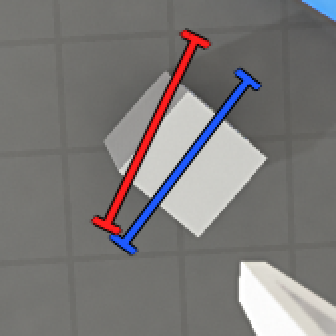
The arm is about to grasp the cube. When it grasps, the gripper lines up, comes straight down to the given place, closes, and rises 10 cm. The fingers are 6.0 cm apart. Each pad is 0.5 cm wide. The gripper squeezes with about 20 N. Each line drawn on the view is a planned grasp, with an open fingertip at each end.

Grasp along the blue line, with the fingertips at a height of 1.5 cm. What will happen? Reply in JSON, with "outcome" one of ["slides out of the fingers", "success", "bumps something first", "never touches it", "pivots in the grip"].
{"outcome": "success"}
